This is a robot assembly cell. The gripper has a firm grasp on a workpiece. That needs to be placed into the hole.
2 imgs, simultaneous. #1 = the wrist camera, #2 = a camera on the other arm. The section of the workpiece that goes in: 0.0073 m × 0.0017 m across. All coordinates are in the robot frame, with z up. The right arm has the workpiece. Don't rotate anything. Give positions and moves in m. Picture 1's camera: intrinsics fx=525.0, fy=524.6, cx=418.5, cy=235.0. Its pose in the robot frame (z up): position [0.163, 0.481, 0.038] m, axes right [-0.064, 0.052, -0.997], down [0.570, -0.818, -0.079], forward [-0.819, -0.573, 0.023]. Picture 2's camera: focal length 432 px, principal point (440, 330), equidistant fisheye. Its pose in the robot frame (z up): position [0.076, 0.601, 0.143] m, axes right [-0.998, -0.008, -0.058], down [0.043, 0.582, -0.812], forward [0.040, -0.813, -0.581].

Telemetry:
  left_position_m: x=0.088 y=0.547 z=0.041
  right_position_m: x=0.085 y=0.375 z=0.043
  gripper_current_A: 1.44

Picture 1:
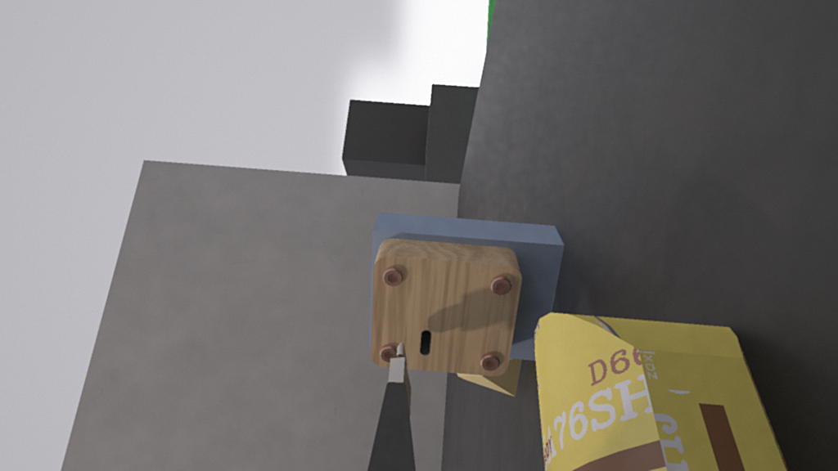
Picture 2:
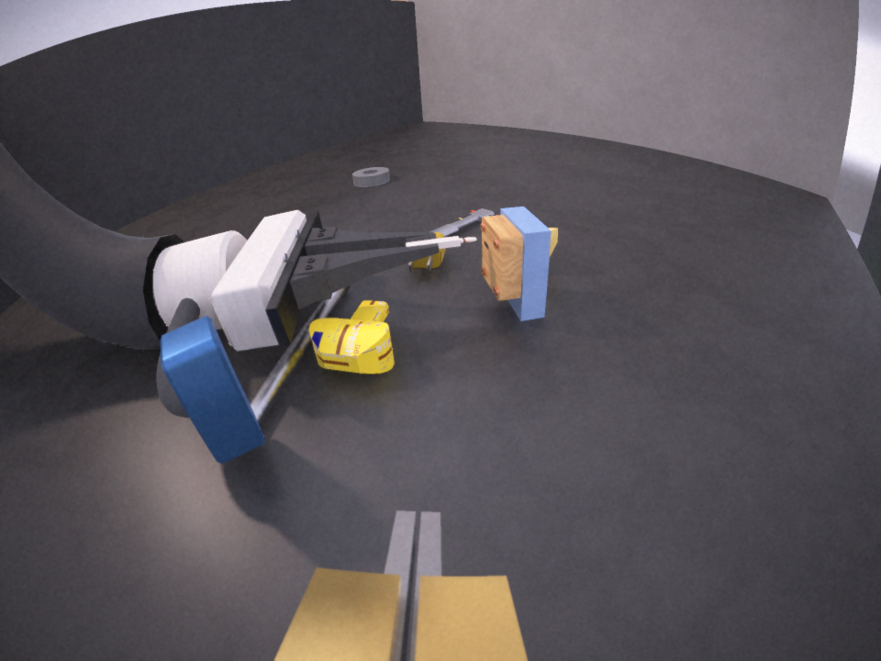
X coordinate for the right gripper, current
0.085 m
